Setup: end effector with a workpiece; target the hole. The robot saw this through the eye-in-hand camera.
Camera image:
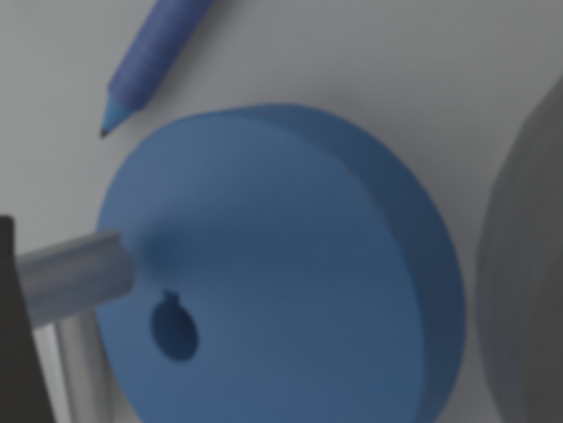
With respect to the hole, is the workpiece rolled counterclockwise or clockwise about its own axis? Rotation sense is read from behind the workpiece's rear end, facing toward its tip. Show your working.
Across its tip, its midline runs from (114,294) to (118,237)
Matched to the hole, that would run from (119,296) to (113,236)
So it's rolled about 13° clockwise
Final answer: clockwise
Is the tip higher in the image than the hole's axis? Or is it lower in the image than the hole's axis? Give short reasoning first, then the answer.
Tip at (116,266), hole at (173,332)
Gap along the axis ≈ 5.6 mm
Pushed straight in, it lands at (135,260)
Its miss has a component of 81.1 px up in the image
Scale that way ≈ 4.63 px/mm
Offset = 81.1 / 4.63 = 17.5 mm
Final answer: higher
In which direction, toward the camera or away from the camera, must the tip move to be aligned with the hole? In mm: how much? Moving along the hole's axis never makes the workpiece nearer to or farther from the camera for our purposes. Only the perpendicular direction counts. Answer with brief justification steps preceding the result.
Tip at (116,266), hole at (173,332)
Gap along the axis ≈ 5.6 mm
Pushed straight in, it lands at (135,260)
Its miss has a component of 8.8 px away from the camera
Scale that way ≈ 3.09 px/mm
Offset = 8.8 / 3.09 = 2.8 mm
Final answer: 2.8 mm toward
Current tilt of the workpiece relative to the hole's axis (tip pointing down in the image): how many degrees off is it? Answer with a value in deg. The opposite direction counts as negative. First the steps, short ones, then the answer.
Tip at (116,266)
20 mm back along its center line: (42,292)
If it were straight, that would be at (42,292)
The difference has a component of 0.0 px down in the image
At about 5.08 px/mm, that's 0.0 / 5.08 = 0.0 mm
Its rear end leans asin(0.0 / 20) = 0° that way
Final answer: 0
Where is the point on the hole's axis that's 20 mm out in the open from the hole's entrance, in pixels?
(104,363)
